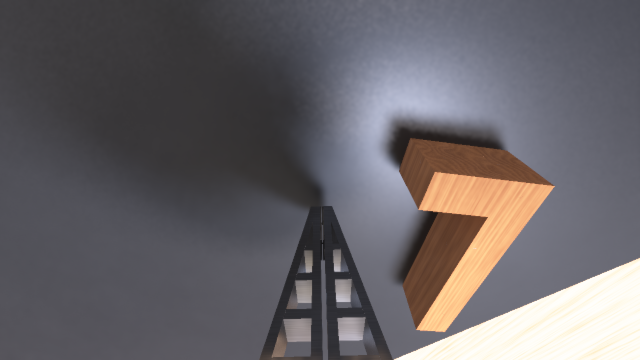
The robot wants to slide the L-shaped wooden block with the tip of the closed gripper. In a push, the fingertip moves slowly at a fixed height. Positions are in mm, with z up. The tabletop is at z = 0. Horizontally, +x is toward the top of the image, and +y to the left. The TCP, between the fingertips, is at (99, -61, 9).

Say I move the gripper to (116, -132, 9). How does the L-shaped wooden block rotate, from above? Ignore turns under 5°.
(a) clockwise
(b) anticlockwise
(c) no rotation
a

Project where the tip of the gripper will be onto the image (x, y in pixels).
(493, 185)

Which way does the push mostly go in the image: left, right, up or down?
right
